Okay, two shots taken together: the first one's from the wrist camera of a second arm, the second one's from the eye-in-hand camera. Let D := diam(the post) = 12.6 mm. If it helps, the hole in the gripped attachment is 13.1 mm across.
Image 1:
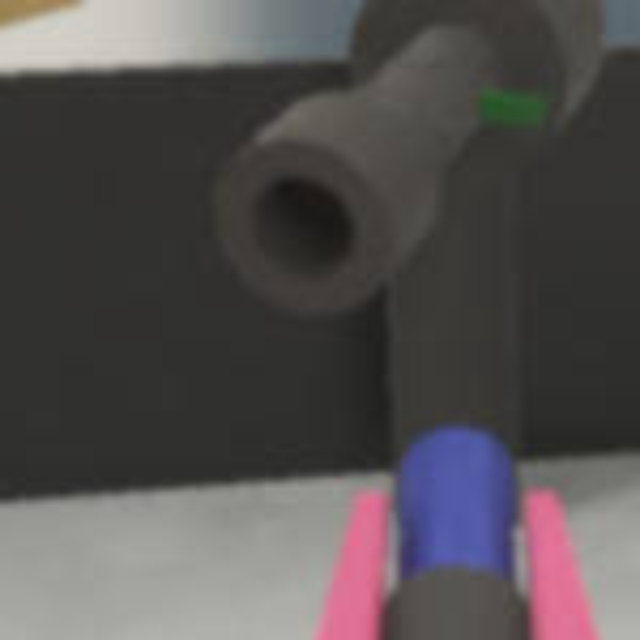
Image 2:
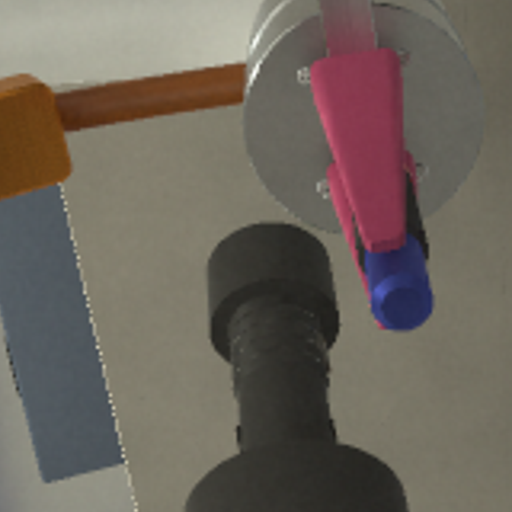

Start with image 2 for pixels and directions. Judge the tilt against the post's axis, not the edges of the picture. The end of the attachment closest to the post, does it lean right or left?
It leans left.
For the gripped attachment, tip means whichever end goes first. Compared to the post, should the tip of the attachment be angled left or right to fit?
Right.
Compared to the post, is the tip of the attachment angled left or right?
Left.
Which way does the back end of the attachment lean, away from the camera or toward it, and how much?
Away from the camera, 18 degrees.
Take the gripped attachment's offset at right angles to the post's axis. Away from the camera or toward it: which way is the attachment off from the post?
toward
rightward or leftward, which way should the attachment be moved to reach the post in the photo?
rightward
